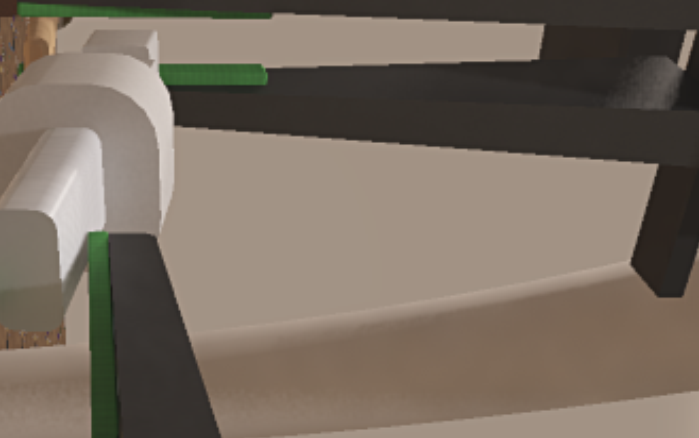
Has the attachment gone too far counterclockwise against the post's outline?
Yes

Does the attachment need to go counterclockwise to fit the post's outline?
No

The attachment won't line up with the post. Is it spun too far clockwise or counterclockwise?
It's spun 3° too far counterclockwise.

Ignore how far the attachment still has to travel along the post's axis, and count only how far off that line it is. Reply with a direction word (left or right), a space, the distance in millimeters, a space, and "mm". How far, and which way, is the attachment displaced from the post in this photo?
right 14.4 mm

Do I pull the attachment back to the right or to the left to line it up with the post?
left

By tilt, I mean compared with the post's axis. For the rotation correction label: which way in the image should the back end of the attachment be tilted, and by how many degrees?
Right, 10°

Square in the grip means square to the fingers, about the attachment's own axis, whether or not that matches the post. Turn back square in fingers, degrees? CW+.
+3°

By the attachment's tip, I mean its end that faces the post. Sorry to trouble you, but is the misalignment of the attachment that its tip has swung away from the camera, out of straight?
Yes

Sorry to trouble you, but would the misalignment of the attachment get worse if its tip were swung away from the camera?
Yes
